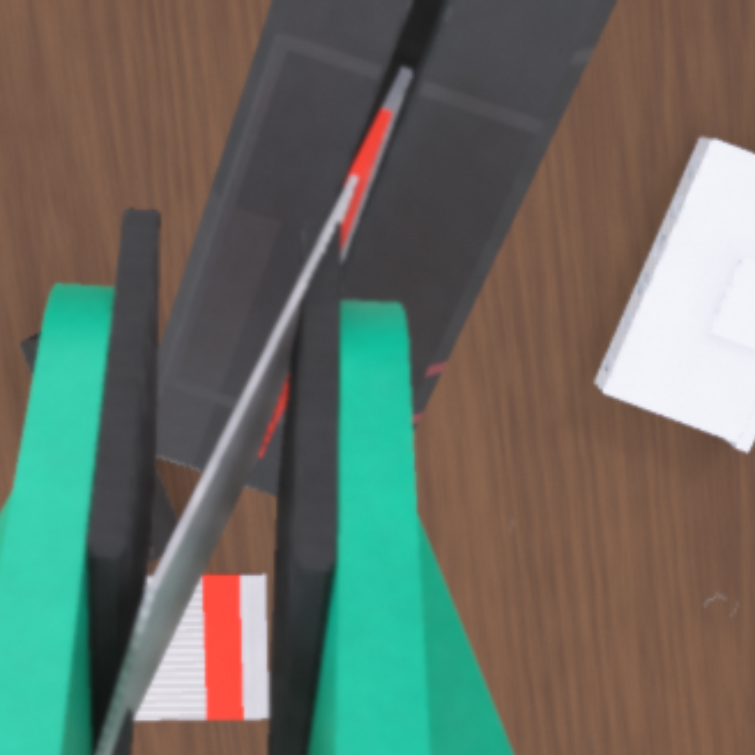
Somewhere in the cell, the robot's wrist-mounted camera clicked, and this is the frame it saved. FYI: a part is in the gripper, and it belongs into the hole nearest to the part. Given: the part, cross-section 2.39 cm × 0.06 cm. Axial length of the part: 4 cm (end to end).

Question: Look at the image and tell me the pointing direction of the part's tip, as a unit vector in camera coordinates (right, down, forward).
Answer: [0.36, -0.72, 0.59]
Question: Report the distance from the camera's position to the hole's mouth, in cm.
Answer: 11.5 cm
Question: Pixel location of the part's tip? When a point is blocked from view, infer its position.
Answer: (352, 222)
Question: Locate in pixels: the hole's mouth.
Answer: (386, 117)
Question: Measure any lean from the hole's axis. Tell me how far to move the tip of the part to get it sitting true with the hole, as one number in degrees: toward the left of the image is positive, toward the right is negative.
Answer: 9°
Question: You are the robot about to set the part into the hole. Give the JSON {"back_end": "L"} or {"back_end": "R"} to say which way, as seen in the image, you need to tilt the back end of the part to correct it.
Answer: {"back_end": "R"}
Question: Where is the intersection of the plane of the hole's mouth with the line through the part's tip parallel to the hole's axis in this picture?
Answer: (355, 205)
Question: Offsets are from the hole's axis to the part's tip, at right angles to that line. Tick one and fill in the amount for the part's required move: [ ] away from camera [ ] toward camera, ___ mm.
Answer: Toward camera, 6 mm
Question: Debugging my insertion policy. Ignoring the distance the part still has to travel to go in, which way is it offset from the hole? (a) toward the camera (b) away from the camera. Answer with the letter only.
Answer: b
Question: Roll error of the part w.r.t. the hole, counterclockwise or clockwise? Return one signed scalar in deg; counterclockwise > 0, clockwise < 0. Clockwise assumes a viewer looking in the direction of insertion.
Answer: 1
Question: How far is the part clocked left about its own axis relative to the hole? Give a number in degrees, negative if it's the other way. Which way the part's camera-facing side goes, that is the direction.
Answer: 1
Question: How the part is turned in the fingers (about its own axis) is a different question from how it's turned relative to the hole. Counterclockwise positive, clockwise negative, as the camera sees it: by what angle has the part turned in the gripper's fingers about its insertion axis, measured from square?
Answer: -10°
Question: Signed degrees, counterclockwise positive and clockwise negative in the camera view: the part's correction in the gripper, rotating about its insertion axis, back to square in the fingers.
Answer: 10°
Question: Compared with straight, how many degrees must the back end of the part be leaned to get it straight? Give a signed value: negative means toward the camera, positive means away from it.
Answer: -8°
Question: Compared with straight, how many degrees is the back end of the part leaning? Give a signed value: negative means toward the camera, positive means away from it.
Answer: +8°
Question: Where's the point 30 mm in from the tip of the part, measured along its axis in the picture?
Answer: (180, 578)
